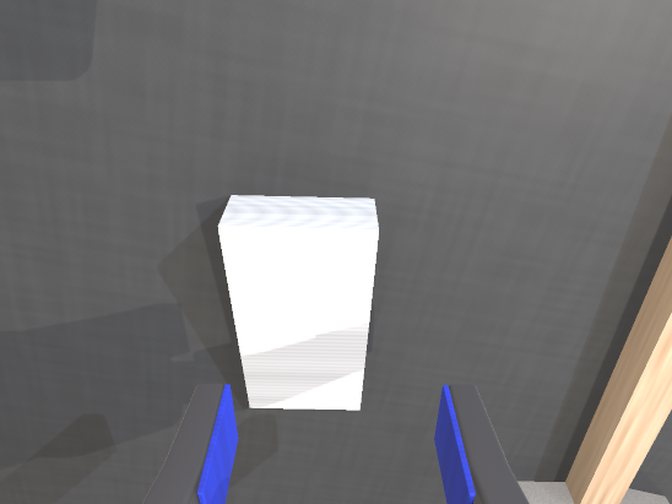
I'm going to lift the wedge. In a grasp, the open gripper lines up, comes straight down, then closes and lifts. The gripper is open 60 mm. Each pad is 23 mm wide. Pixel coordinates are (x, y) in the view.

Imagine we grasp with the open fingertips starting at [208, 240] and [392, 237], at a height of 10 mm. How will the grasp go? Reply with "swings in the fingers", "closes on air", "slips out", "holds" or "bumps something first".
holds
